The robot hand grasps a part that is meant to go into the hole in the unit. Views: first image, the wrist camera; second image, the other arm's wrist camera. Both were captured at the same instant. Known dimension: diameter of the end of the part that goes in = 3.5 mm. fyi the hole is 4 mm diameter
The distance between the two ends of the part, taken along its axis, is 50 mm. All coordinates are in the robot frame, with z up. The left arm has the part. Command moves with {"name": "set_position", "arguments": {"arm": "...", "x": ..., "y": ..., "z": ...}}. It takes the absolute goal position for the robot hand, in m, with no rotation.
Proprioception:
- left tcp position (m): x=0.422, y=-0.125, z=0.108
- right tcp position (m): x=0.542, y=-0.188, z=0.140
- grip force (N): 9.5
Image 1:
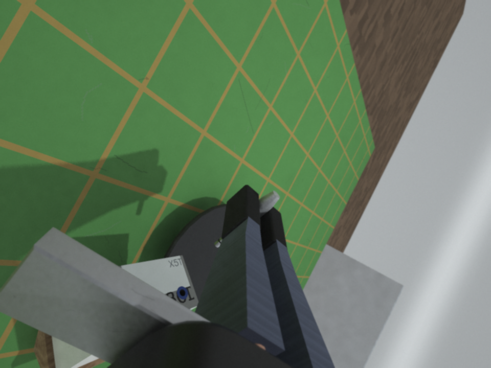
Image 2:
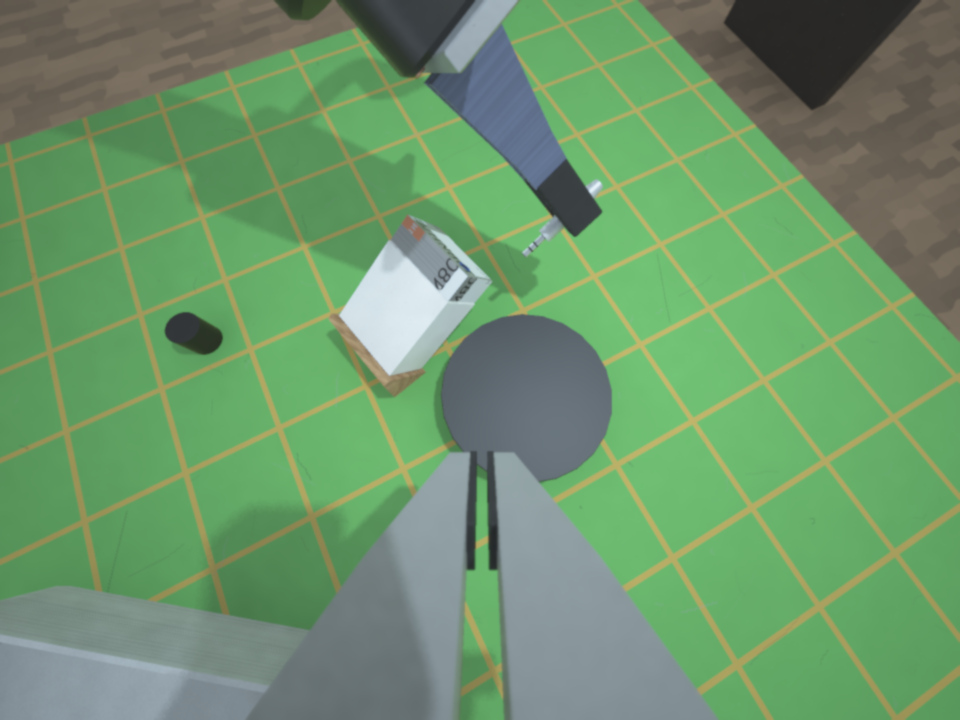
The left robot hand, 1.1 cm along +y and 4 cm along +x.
{"name": "set_position", "arguments": {"arm": "left", "x": 0.462, "y": -0.114, "z": 0.108}}
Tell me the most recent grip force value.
9.5 N
